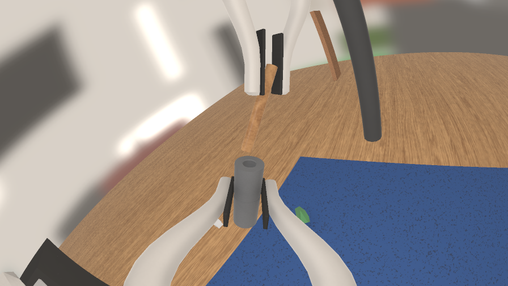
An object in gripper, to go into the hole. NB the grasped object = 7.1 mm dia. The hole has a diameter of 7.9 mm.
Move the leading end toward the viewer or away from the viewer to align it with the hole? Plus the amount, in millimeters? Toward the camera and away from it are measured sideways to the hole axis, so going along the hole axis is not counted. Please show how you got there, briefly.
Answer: Leading end at [246, 150], hole at [249, 163]
Gap along the axis ≈ 1.6 mm
Pushed straight in, it lands at [246, 152]
Its miss has a component of 10.4 px away from the viewer
Scale that way ≈ 0.84 px/mm
Offset = 10.4 / 0.84 = 12.4 mm
=> 12.4 mm toward
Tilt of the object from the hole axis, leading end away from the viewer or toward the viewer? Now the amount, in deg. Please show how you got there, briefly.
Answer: If it were straight, the object would be seen about 62° from end-on
It's seen about 76° from end-on
Its rear end leans 76 - 62 = 14° away from the viewer, so its leading end points toward the viewer
=> 14 degrees toward
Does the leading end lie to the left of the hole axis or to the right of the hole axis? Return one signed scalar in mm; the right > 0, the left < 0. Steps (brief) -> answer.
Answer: Leading end at [246, 150], hole at [249, 163]
Gap along the axis ≈ 1.6 mm
Pushed straight in, it lands at [246, 152]
Its miss has a component of 4.2 px to the left
Scale that way ≈ 1.67 px/mm
Offset = 4.2 / 1.67 = 2.5 mm
=> -2.5
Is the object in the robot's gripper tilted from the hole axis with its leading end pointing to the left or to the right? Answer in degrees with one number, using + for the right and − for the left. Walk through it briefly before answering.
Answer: Leading end at [246, 150]
50 mm back along its center line: [269, 72]
If it were straight, that would be at [252, 67]
The difference has a component of 18.6 px to the right
At about 1.76 px/mm, that's 18.6 / 1.76 = 10.6 mm
Its rear end leans asin(10.6 / 50) = 12° that way, so its leading end points to the left
=> -12
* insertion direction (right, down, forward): [-0.08, 0.90, 0.43]
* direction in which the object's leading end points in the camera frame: [-0.29, 0.94, 0.19]
